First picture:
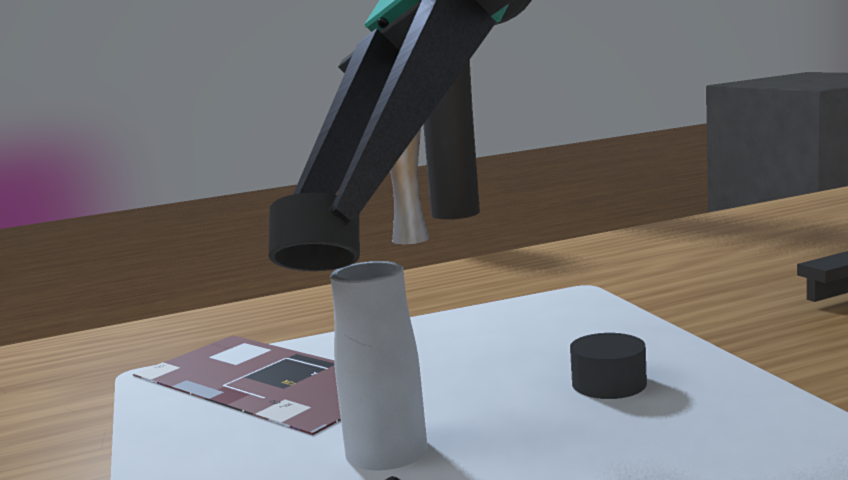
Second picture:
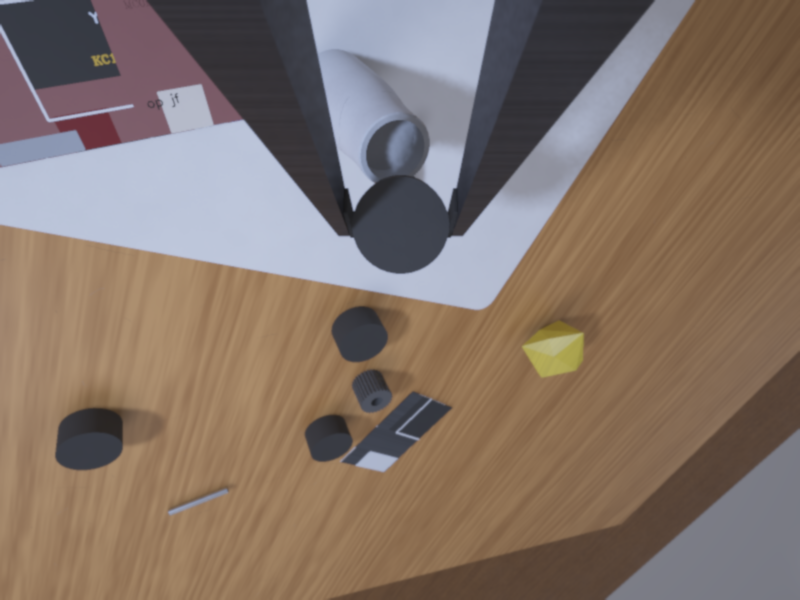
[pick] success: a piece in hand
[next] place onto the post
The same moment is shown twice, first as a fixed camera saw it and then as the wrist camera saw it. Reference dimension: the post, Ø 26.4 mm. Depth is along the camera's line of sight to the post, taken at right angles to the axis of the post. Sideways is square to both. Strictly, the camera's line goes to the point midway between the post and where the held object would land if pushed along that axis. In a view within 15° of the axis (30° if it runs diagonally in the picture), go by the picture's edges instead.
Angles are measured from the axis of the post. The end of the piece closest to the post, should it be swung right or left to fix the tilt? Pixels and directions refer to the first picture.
It should be swung right.
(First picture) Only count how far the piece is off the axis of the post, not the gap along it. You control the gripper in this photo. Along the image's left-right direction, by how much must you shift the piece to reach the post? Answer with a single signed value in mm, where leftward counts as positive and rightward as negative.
-18 mm
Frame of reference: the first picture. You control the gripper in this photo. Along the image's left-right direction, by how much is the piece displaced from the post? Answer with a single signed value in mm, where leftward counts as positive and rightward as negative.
+18 mm
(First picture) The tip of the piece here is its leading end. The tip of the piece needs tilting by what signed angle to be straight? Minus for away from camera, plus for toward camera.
-33°
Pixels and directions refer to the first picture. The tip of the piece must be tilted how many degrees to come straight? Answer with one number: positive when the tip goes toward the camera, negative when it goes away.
-33°
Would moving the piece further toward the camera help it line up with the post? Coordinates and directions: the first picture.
No
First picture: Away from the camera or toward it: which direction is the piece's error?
Toward the camera.
